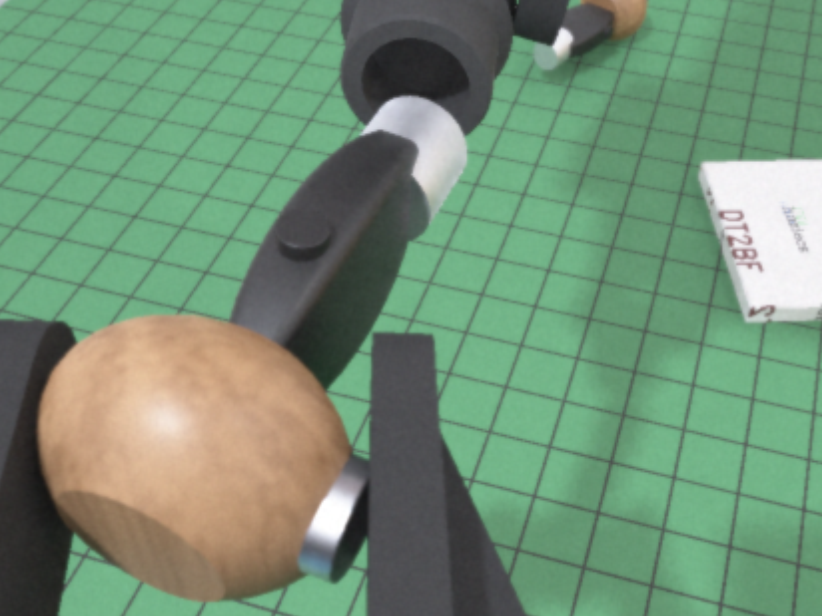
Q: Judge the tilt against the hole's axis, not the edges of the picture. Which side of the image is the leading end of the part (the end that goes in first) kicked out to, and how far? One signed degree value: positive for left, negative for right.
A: -17°
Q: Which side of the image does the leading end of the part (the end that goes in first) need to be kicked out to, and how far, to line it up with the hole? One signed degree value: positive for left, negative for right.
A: 17°
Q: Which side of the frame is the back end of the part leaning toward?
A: Left
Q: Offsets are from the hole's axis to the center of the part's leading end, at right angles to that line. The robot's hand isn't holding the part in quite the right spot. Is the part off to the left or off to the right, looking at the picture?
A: It's off to the right.
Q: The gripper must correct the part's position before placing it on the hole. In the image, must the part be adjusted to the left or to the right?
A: To the left
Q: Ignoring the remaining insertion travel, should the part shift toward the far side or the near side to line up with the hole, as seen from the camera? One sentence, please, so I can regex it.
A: It should shift toward the near side.
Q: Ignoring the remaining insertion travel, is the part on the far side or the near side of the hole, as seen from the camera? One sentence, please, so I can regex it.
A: It is on the far side.
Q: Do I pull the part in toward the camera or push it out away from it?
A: Pull it in toward the camera, 2.3 mm.
